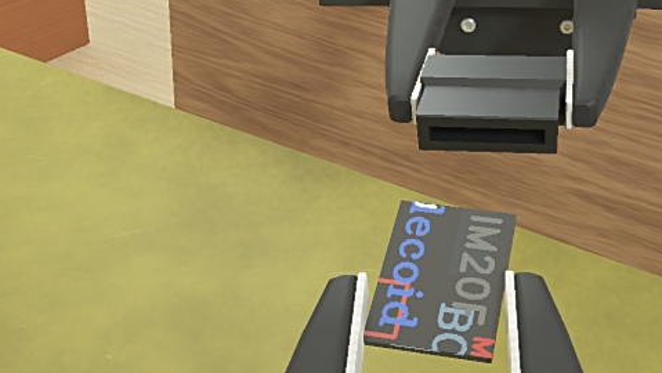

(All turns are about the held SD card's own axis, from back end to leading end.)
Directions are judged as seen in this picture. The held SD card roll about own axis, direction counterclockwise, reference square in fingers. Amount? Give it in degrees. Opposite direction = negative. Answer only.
2
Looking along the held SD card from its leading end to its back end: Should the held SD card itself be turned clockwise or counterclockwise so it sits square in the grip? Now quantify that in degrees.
2° counterclockwise
